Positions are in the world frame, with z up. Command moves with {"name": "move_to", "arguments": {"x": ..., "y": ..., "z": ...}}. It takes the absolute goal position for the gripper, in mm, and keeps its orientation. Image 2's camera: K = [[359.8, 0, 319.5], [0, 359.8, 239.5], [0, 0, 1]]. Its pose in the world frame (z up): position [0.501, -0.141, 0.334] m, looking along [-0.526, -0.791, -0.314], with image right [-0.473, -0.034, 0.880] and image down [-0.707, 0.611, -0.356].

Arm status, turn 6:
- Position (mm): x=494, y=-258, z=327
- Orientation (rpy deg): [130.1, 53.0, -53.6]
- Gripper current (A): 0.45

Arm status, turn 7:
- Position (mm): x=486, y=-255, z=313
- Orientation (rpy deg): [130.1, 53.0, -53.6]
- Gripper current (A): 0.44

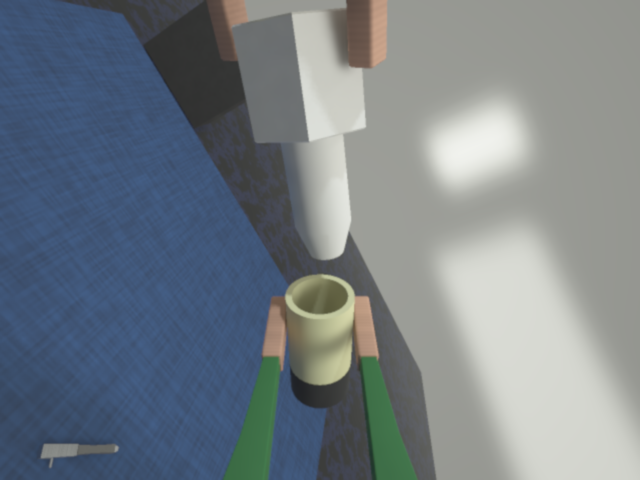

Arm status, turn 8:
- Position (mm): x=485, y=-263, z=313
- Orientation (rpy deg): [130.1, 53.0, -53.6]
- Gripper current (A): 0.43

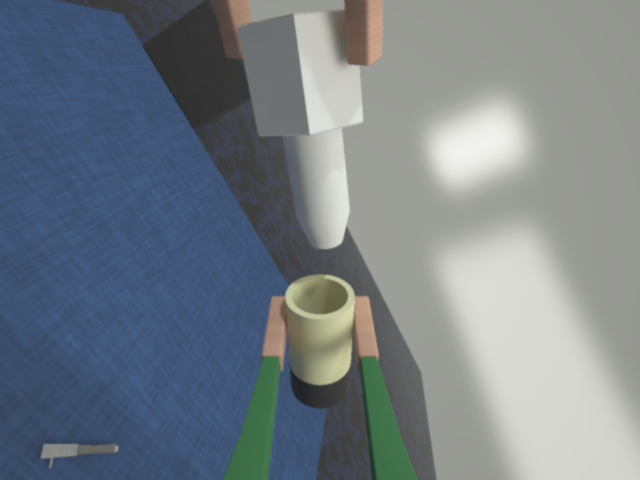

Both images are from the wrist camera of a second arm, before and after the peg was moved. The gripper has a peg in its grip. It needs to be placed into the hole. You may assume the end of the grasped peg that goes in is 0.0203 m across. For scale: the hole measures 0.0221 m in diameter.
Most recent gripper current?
0.43 A

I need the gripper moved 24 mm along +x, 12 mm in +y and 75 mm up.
{"name": "move_to", "arguments": {"x": 509, "y": -251, "z": 388}}

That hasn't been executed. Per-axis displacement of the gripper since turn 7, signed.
x=-1, y=-8, z=0
